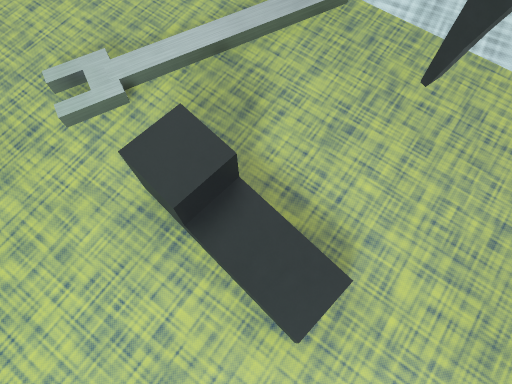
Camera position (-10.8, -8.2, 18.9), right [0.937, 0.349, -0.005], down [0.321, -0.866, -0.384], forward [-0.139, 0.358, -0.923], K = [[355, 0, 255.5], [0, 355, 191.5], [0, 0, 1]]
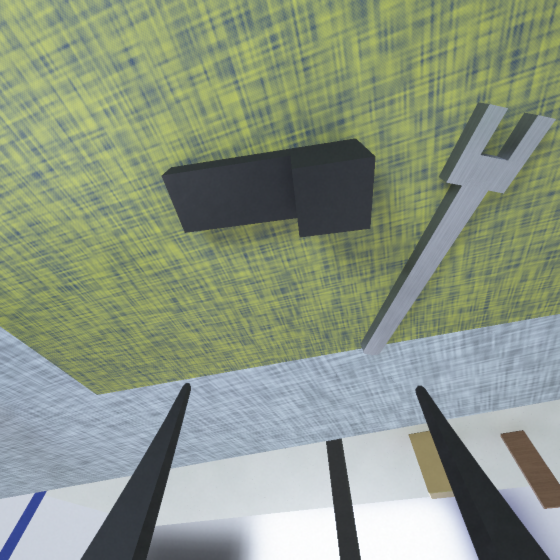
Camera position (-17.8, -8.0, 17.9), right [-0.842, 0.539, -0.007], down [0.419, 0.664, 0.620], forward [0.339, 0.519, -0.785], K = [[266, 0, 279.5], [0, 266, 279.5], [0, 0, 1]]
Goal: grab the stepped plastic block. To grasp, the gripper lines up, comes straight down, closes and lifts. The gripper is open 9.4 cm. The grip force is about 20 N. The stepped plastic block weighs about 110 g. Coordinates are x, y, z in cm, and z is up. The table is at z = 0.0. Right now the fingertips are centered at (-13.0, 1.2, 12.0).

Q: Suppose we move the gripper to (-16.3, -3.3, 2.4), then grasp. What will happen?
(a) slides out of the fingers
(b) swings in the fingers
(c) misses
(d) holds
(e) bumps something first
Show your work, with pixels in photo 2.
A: Open fingertips: (220, 175) and (385, 177)
Their height above the table: 2.4 cm
Way in: clear.
The fingers overlap it by 1.9 cm from their tips.
Width at the pads: 4.1 cm
Once gripped, the pads press on it about 10° from head-on.
Weight: about 110 g
Center of mass: (285, 189), 2.8 cm horizontally from the middle of where it's gripped
The pads can hold that.
Answer: d
